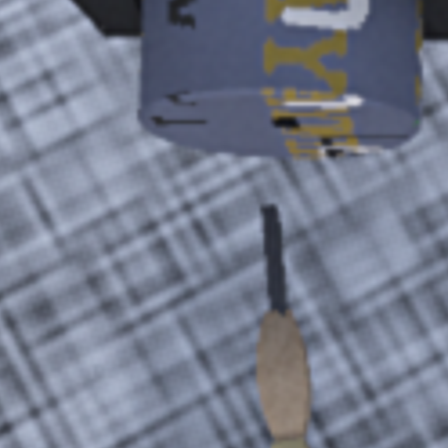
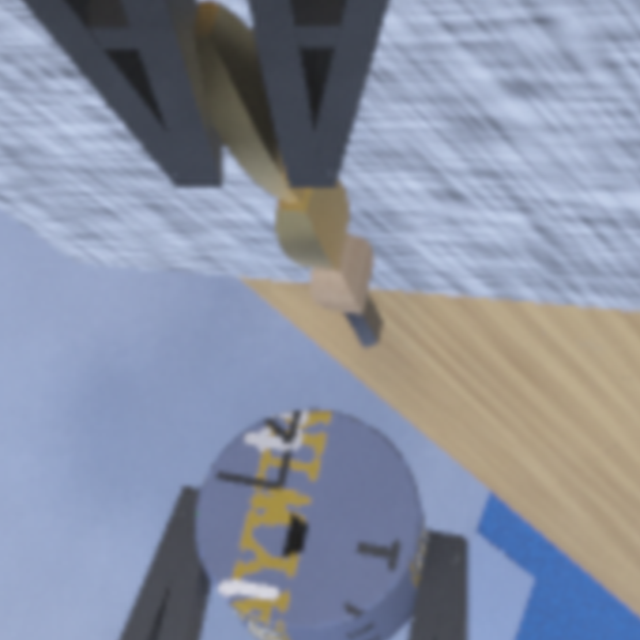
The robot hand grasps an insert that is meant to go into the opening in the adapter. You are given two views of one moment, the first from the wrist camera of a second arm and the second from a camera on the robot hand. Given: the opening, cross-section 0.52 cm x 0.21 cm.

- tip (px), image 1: [269, 208]
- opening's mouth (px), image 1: [285, 122]
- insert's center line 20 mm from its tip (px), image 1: [287, 406]
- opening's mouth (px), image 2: [296, 536]
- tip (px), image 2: [374, 332]
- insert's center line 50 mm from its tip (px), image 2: [263, 126]
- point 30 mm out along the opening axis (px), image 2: [258, 459]
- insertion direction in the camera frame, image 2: [0.03, 0.35, 0.94]
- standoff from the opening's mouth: 3 mm
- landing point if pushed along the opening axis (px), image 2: [376, 341]
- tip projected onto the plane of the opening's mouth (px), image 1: [270, 178]

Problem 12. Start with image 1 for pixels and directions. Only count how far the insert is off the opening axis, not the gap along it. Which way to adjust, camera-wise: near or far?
Near.

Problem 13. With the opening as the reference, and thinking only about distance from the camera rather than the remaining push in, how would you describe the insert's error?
Further from the camera than the target

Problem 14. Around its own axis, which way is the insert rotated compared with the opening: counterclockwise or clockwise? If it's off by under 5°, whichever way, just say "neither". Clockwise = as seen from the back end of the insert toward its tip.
neither

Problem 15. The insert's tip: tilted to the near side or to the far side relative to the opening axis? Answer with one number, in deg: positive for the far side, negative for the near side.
+1

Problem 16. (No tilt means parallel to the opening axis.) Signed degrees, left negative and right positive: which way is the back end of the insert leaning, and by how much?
+7°

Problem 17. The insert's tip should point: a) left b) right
b
